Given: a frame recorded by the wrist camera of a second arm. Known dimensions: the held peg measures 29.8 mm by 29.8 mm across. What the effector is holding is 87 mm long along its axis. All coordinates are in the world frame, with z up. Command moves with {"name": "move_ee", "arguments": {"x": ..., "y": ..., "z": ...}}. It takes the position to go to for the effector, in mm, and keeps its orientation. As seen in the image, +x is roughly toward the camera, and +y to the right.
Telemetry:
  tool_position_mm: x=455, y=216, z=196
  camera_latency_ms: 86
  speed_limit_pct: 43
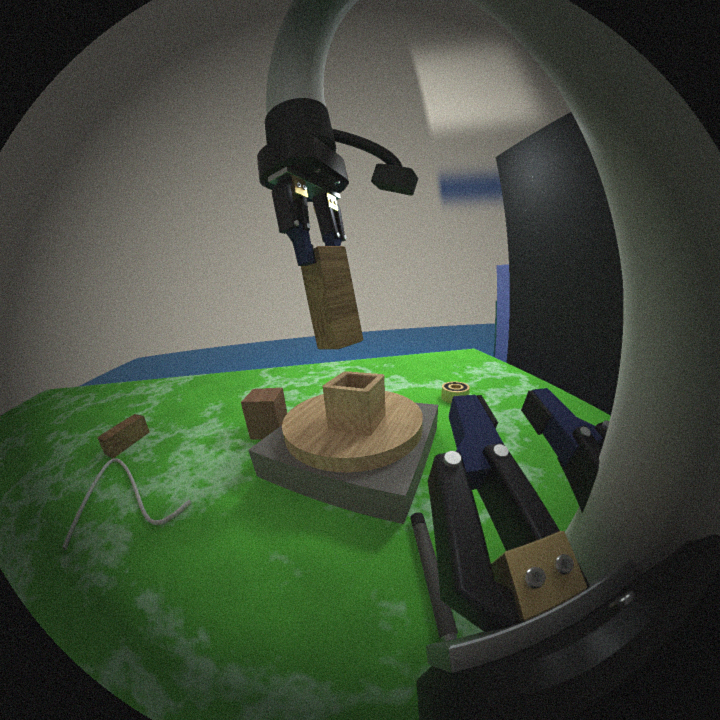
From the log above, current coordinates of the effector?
x=455, y=216, z=196
